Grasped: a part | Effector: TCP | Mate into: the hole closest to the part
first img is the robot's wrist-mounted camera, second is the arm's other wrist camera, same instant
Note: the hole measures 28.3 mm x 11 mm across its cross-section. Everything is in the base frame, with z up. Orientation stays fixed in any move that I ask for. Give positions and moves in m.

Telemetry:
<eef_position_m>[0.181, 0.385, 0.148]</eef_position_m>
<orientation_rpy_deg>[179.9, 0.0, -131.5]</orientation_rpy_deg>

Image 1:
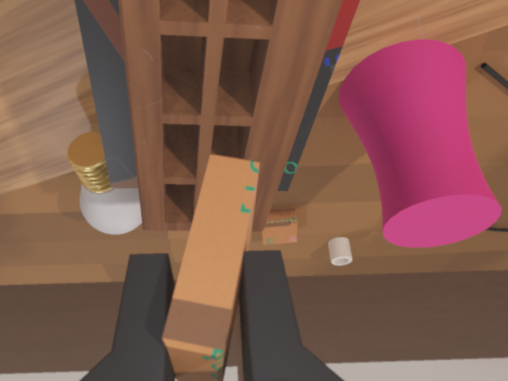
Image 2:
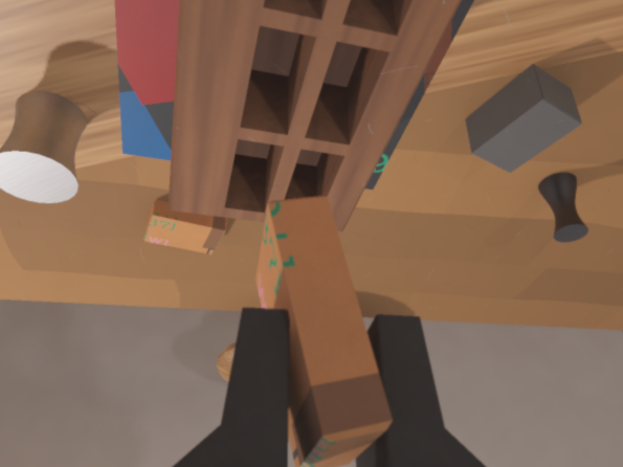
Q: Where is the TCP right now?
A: [0.181, 0.385, 0.148]

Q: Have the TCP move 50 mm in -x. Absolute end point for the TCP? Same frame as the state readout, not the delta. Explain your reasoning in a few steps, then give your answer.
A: Now at [0.181, 0.385, 0.148]
Move by [-0.050, 0.000, 0.000]
x: 0.181 - 0.050 = 0.131
y: 0.385 + 0.000 = 0.385
z: 0.148 + 0.000 = 0.148
Final answer: [0.131, 0.385, 0.148]

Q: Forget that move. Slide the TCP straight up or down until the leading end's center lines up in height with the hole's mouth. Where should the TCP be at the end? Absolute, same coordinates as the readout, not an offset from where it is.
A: [0.181, 0.385, 0.112]
